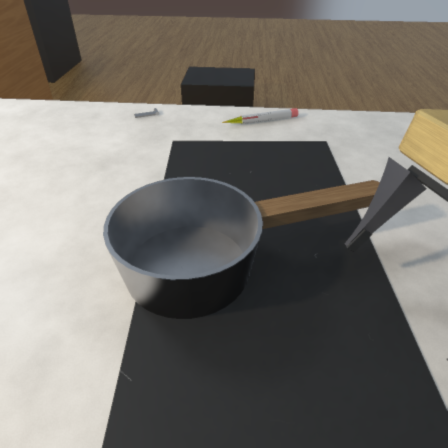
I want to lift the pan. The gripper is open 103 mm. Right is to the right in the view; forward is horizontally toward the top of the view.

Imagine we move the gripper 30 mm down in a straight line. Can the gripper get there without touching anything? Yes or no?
Yes
